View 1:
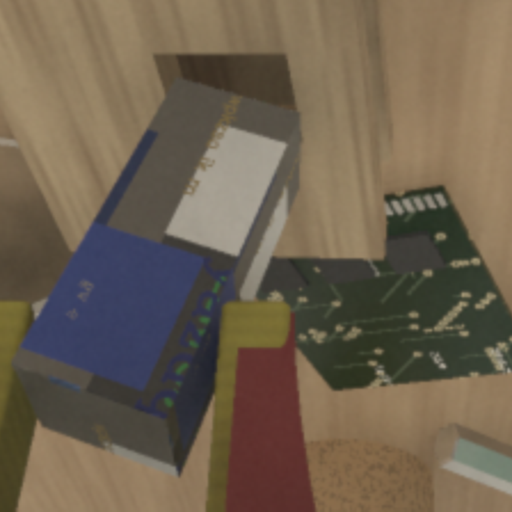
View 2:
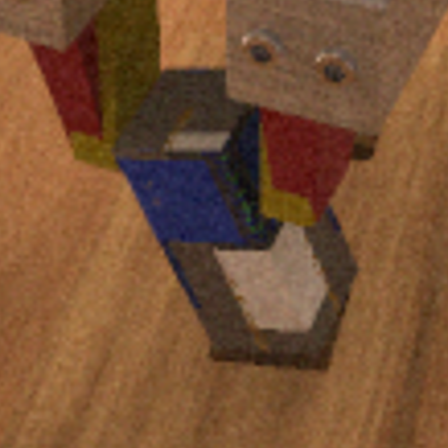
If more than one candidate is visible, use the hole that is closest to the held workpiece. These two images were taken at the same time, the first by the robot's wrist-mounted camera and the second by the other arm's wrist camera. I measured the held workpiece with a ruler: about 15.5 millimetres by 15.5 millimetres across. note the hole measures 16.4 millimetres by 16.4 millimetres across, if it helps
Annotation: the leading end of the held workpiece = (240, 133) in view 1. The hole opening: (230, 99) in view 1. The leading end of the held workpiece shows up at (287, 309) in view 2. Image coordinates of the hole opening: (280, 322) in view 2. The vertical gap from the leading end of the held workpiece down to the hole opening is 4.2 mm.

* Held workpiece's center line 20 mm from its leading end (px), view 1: (169, 278)
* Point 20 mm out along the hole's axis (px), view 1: (196, 238)
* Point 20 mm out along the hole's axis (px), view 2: (262, 213)
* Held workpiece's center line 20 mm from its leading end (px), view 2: (235, 201)
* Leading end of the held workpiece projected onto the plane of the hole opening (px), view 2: (291, 331)
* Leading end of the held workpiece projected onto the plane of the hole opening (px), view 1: (246, 107)

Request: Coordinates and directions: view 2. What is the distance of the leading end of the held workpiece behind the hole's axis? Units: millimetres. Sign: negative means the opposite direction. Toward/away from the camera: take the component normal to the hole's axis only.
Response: -2

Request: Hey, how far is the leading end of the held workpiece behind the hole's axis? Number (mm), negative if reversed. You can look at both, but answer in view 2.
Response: -2

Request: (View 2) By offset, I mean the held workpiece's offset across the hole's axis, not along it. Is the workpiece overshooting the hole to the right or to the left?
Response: right

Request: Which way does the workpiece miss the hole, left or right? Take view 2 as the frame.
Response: right

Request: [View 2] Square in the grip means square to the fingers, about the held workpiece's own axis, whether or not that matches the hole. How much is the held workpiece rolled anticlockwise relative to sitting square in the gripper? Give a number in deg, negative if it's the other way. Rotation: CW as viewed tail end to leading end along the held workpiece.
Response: 1

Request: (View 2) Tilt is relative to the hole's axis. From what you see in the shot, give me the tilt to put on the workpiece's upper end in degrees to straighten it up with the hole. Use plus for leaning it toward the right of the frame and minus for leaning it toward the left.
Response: 12°

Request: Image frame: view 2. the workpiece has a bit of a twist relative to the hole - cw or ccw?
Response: cw

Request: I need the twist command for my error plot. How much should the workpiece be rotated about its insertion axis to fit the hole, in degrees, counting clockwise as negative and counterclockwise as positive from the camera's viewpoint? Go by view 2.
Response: 9°

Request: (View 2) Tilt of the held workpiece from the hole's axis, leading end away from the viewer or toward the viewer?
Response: Toward

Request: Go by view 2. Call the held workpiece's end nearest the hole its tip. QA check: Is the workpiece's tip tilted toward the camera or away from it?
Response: The tip is tilted 3° toward the camera.
